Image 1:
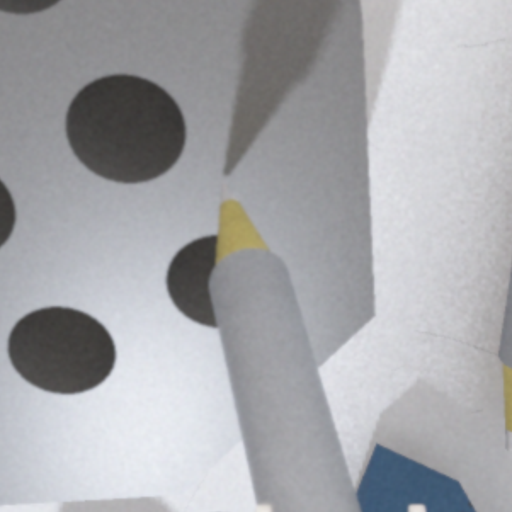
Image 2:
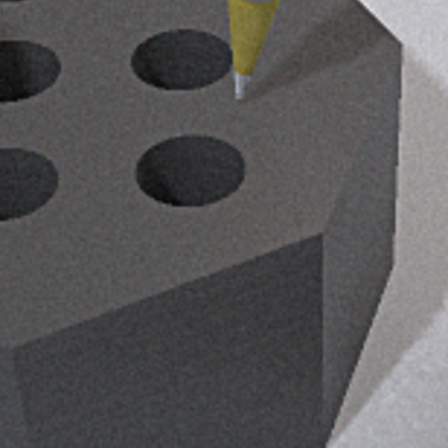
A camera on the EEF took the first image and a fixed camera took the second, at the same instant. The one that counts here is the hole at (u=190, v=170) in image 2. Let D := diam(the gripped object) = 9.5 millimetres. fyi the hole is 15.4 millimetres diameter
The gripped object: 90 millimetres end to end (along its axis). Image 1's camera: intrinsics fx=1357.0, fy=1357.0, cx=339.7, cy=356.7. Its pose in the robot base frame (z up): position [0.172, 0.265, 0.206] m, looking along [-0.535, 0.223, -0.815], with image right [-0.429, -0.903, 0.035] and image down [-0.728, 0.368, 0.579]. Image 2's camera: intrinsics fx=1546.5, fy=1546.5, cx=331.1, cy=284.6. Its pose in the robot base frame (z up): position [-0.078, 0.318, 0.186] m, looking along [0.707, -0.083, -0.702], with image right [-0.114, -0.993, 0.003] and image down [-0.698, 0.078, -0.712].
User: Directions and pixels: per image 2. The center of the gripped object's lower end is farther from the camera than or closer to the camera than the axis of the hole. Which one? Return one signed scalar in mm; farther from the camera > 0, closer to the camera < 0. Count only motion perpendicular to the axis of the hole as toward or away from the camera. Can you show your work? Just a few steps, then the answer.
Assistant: Image 2: leading end at [240, 97], hole at [190, 170]
Image 1: leading end at [224, 186], hole at [221, 282]
Let g be the gap along the axis, d the offset away from image 2's camera, and s the offset to the right in image 2
s ≈ 7.6 mm
In image 2 it looks 10.0 mm out along the axis: 0.76 g + 0.64 d - 0.01 s = 10.0
In image 1 it looks -12.5 mm out along the axis: 0.53 g - 0.73 d - 0.43 s = -12.5
Solving: g = 1.6 mm, d = 13.8 mm
Final answer: 13.8
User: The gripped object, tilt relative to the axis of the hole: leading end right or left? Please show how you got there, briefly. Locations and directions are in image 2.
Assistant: Leading end at [240, 97]
10 mm back along its center line: [247, 45]
If it were straight, that would be at [237, 40]
The difference has a component of 9.3 px right
At about 7.17 px/mm, that's 9.3 / 7.17 = 1.3 mm
Its back end leans asin(1.3 / 10) = 7° that way, so its leading end points left
Final answer: left
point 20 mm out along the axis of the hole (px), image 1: [216, 367]
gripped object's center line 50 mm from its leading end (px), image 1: [289, 436]
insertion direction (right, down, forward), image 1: [-0.03, -0.58, 0.81]
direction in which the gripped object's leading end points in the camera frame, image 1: [-0.20, -0.61, 0.77]
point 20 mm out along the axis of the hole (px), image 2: [181, 52]
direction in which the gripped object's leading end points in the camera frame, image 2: [-0.14, 0.63, 0.76]
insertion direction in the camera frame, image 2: [0.00, 0.71, 0.70]
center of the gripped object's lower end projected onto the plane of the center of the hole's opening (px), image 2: [240, 105]
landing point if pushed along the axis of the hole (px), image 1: [225, 181]
